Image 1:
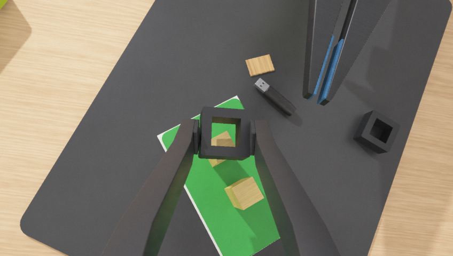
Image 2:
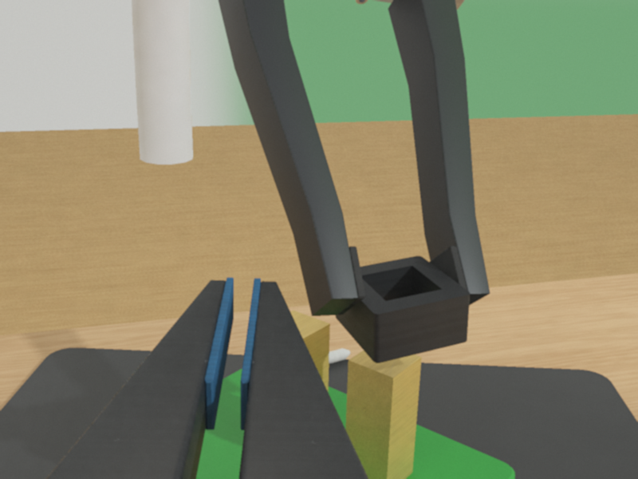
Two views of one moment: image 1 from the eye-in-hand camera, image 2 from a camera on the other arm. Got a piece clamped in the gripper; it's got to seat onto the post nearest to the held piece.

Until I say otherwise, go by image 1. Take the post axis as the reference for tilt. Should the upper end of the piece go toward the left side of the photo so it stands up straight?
Yes
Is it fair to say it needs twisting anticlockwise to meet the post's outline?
Yes
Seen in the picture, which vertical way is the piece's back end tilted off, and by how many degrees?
Up, 1.6°
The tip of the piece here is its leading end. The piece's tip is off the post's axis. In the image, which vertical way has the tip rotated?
Down
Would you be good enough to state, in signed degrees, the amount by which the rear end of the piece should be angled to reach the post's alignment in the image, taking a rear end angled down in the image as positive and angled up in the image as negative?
+1.6°
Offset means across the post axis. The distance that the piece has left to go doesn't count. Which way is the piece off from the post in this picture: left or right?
left
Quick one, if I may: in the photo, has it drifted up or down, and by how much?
Up, 4.6 mm
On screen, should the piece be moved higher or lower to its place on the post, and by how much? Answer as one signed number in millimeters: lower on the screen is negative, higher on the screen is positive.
-4.6 mm
